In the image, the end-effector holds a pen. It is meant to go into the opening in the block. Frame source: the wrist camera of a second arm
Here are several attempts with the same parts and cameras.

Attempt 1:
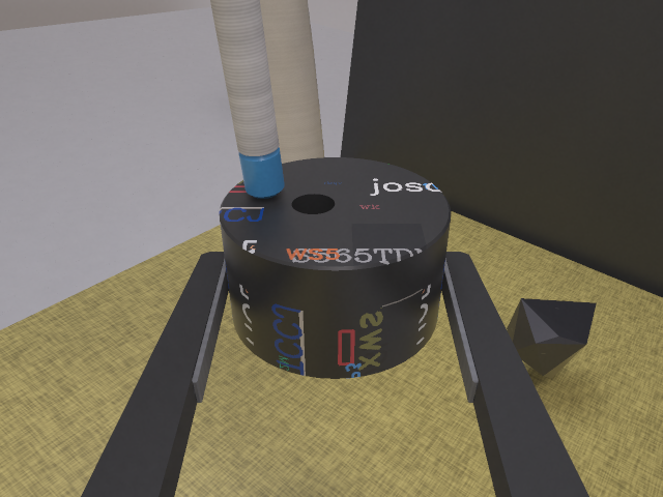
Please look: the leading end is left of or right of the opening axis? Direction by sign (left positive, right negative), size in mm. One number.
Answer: +9
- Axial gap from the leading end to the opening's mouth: 1 mm

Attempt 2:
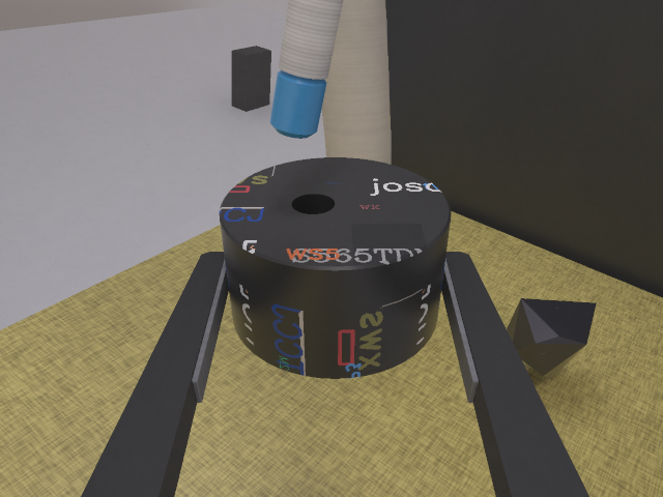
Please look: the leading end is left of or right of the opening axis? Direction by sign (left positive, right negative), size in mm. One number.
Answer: +3
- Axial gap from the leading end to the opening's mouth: 18 mm

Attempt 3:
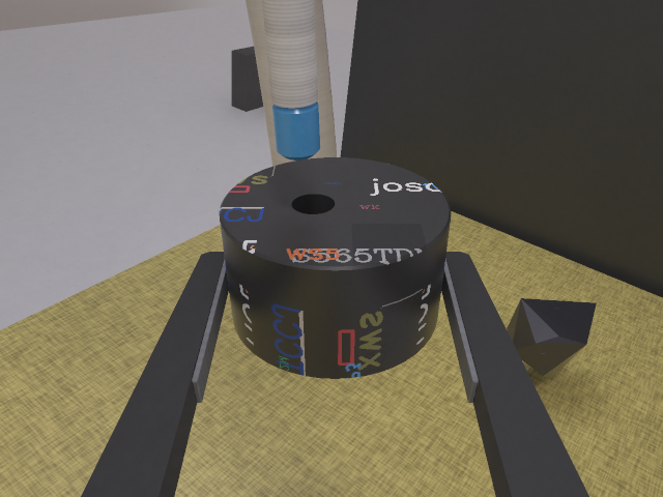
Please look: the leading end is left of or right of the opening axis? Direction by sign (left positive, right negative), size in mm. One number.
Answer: +2
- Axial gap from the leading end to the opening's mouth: 12 mm

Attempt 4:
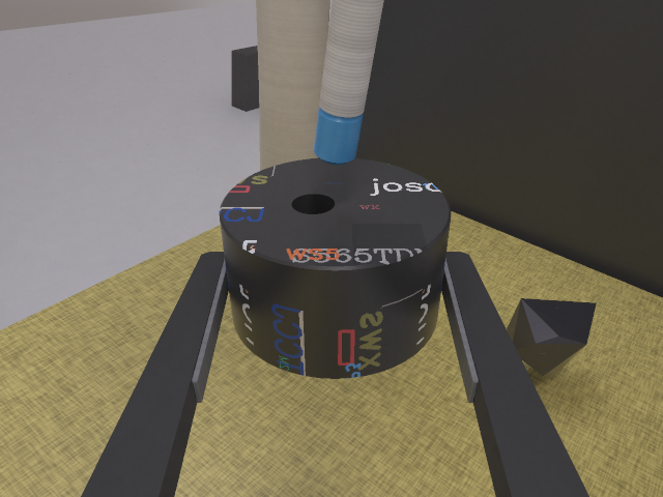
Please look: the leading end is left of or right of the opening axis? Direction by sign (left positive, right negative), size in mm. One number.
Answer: -4
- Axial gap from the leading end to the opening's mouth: 10 mm

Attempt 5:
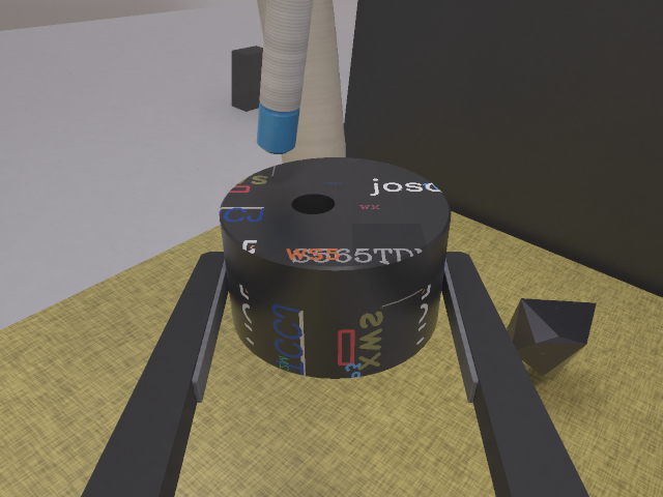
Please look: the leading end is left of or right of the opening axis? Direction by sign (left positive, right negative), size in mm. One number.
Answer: +7
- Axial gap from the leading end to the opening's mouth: 8 mm

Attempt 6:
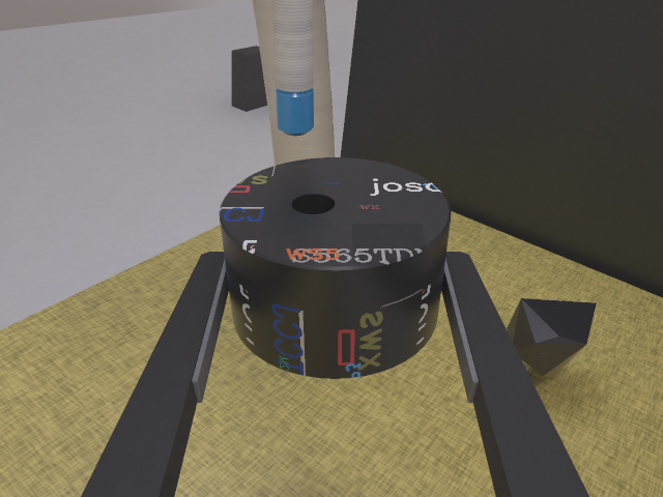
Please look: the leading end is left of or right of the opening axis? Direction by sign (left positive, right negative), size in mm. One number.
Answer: +3
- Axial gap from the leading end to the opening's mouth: 8 mm

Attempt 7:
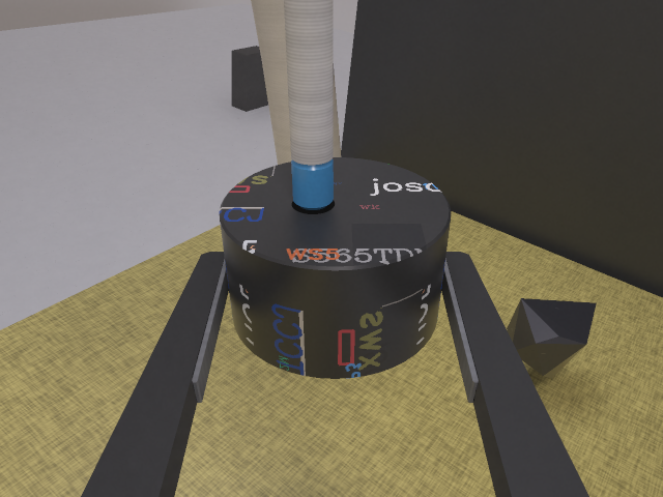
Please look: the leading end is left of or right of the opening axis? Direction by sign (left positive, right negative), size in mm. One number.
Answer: 0
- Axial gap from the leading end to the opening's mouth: 0 mm

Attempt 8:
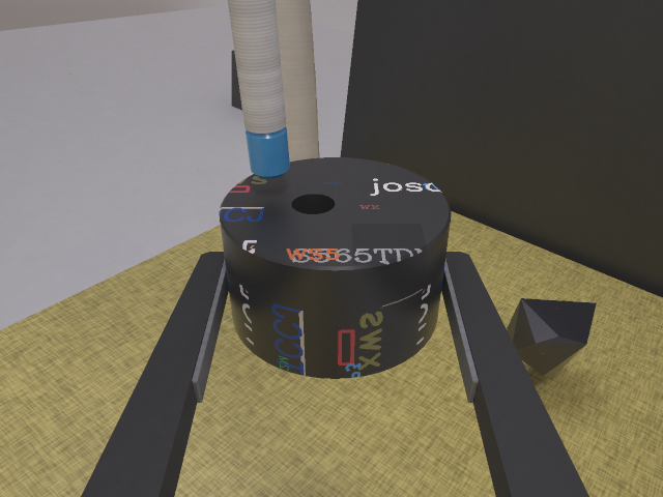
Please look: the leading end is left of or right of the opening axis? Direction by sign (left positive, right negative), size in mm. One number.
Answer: +8
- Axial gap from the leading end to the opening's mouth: 4 mm
